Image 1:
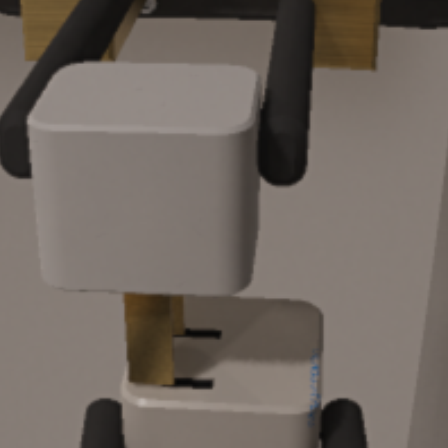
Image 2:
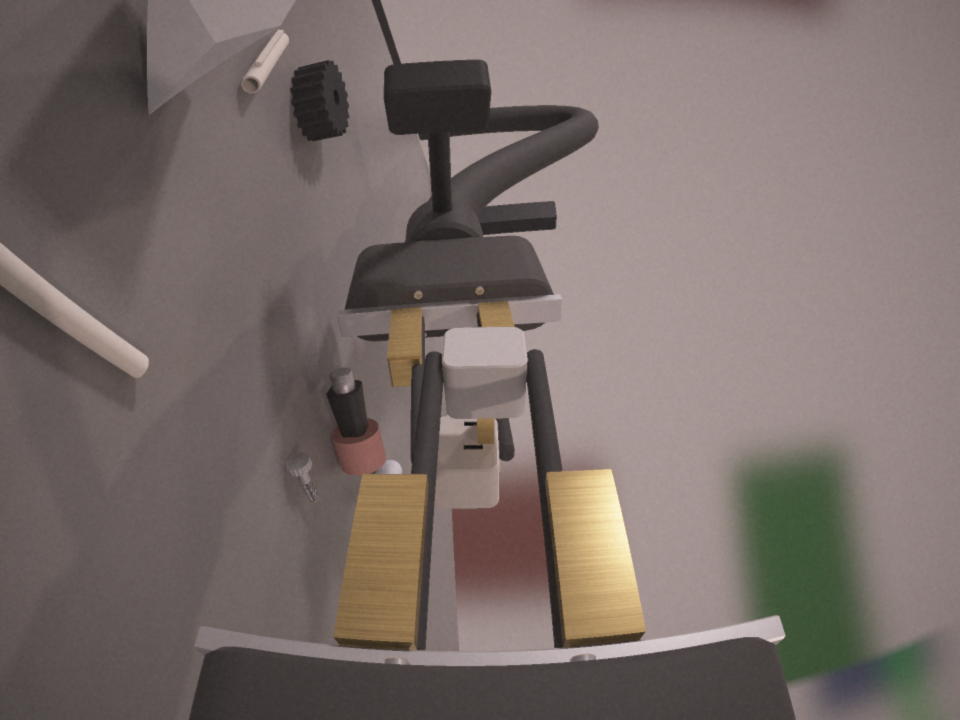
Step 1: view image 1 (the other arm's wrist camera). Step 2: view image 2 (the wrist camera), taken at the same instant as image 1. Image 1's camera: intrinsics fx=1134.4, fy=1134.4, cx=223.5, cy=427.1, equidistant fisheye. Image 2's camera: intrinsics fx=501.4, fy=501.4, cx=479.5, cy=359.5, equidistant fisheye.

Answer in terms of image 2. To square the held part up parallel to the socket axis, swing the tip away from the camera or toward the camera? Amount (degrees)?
0°
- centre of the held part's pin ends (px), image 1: (157, 357)
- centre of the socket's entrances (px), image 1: (192, 357)
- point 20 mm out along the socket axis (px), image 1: (190, 237)
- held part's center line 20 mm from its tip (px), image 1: (153, 235)
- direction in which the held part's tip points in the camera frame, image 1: [0.00, 0.78, 0.62]
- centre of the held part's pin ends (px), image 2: (485, 431)
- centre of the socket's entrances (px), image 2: (473, 435)
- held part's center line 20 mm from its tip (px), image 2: (485, 392)
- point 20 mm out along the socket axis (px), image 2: (471, 396)
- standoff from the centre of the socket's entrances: 0.0007 m
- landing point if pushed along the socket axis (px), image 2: (485, 432)
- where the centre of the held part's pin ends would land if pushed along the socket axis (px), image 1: (158, 361)

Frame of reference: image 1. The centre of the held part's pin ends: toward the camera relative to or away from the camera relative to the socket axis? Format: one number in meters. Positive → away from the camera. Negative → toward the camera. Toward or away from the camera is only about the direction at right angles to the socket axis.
-0.0006
